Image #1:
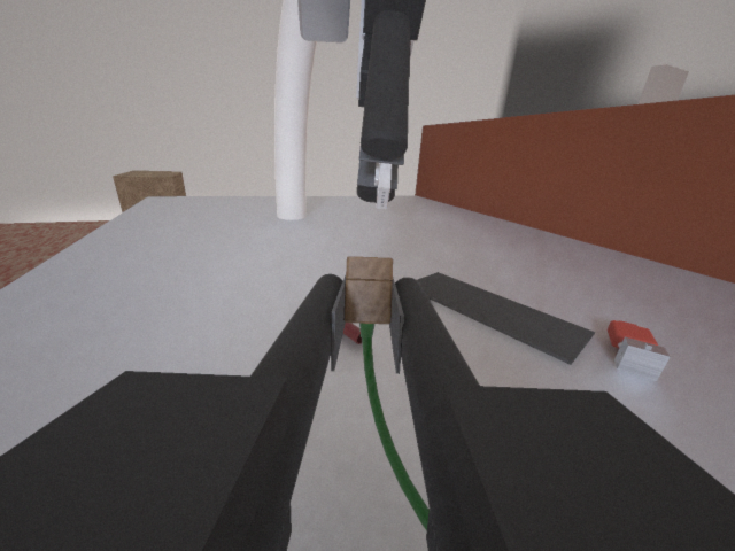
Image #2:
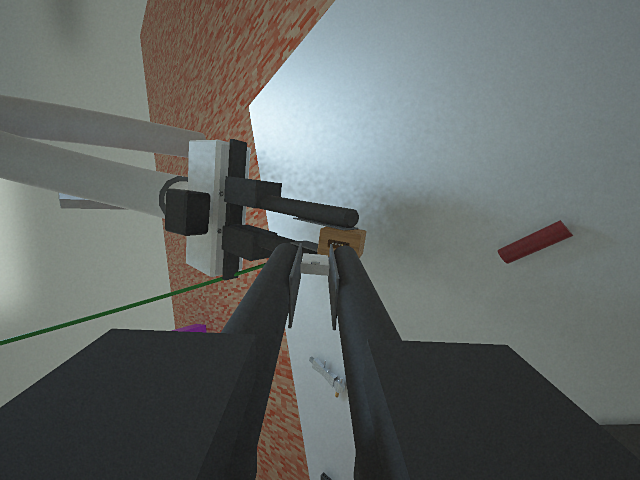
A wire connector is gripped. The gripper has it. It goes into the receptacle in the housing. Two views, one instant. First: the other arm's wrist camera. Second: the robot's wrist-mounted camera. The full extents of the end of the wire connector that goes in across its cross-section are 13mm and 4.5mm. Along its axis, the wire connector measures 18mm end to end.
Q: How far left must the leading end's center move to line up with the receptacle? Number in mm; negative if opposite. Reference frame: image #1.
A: +4.3

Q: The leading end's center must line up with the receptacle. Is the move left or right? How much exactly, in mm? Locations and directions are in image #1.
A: Left, 4.3 mm

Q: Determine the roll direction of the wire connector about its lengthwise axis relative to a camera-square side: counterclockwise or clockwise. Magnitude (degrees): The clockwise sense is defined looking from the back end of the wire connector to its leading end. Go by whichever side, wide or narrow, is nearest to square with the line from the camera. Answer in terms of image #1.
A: Counterclockwise, 3°

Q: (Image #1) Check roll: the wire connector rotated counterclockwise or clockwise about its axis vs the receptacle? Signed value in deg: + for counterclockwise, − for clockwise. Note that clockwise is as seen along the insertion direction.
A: +2

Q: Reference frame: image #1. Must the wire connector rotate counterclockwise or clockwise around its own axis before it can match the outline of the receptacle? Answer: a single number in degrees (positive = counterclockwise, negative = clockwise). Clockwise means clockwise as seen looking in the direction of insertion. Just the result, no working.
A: -2

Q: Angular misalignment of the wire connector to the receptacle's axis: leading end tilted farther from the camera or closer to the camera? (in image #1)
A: Closer

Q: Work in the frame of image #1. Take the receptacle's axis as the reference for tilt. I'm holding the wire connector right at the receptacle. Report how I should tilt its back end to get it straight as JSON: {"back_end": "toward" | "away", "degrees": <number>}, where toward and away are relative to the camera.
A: {"back_end": "toward", "degrees": 18}

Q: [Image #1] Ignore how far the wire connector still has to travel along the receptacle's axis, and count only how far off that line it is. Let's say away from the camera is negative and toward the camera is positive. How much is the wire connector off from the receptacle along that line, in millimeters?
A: +5.9 mm
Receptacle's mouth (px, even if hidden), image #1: x=369, y=262
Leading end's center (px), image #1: x=382, y=199
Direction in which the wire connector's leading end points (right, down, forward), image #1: [-0.07, 0.91, -0.41]
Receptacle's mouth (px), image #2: x=338, y=245
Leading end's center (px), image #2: x=315, y=258
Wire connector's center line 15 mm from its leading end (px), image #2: x=314, y=267
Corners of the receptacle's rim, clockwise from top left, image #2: x=328, y=239, x=349, y=242, x=348, y=251, x=327, y=247
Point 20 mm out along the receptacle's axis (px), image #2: x=329, y=251
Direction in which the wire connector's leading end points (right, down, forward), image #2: [0.00, -0.22, 0.97]
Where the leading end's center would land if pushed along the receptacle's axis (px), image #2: x=328, y=249
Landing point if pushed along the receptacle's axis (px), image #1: x=380, y=260
